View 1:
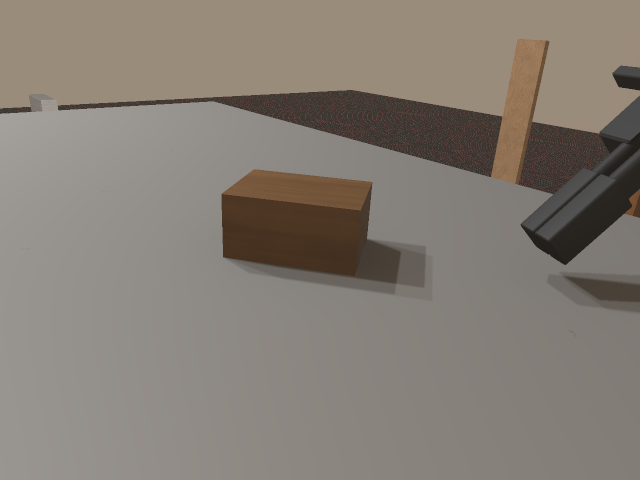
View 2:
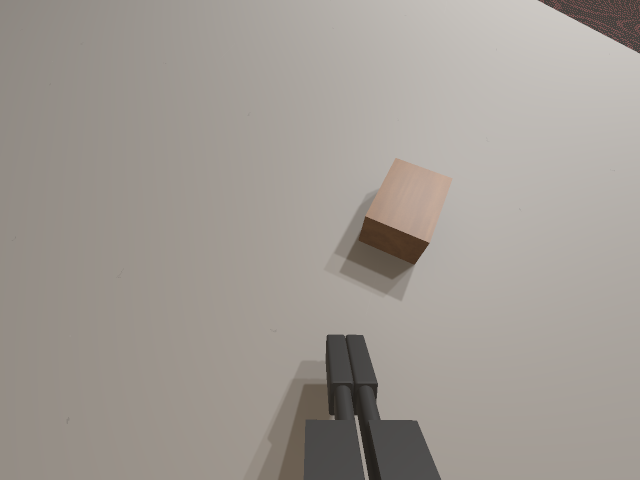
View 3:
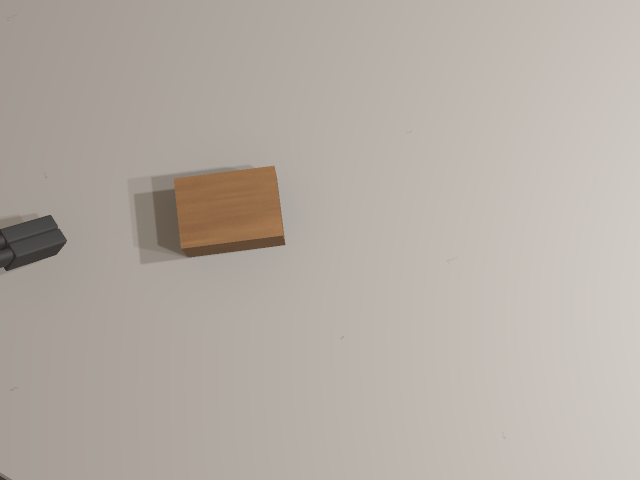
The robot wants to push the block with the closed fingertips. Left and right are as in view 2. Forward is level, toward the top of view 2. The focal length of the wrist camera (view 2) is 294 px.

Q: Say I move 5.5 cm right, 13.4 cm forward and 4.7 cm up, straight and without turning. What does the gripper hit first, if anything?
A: Nothing

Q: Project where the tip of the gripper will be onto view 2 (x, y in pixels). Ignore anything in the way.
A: [432, 105]

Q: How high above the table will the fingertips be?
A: 6.2 cm

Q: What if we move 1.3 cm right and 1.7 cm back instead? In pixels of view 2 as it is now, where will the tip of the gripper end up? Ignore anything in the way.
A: [372, 386]

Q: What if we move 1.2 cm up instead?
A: [346, 343]
